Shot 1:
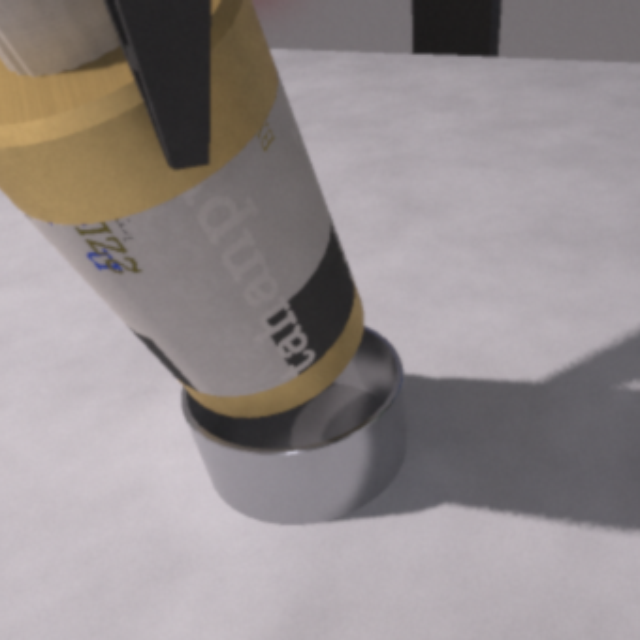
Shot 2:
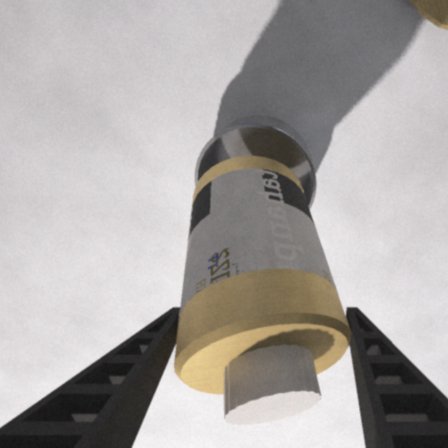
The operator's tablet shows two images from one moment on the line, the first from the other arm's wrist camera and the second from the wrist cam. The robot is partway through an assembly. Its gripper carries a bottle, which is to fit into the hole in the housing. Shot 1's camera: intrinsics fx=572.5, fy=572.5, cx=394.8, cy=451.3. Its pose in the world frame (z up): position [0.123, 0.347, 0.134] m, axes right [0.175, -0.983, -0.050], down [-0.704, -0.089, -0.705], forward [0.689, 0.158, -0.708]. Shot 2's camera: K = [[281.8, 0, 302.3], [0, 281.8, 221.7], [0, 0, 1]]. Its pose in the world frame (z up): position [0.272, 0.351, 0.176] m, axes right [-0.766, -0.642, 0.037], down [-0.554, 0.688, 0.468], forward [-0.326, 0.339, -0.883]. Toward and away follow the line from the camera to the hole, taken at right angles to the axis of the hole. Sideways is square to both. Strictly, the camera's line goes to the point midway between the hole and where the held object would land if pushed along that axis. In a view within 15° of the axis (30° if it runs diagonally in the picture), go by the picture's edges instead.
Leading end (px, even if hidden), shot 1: (272, 338)
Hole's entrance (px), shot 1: (292, 375)
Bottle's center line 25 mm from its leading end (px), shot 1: (233, 273)
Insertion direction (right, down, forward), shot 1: [0.05, 0.70, 0.71]
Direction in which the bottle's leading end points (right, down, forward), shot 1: [0.20, 0.46, 0.86]
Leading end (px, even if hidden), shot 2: (250, 201)
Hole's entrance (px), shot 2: (256, 186)
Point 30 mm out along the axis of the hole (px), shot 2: (249, 210)
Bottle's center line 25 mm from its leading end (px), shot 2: (254, 236)
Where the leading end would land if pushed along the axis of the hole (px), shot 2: (253, 191)
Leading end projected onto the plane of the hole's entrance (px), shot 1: (281, 375)
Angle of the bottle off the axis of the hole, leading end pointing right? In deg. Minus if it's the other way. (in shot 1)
13
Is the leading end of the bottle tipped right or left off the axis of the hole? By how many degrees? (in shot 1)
13 deg right
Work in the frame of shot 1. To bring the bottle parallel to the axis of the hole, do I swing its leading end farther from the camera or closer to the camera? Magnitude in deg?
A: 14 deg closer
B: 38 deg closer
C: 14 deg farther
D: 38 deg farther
A
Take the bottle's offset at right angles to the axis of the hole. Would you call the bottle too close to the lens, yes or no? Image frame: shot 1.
No
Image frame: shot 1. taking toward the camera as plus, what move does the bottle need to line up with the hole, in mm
+1.1 mm
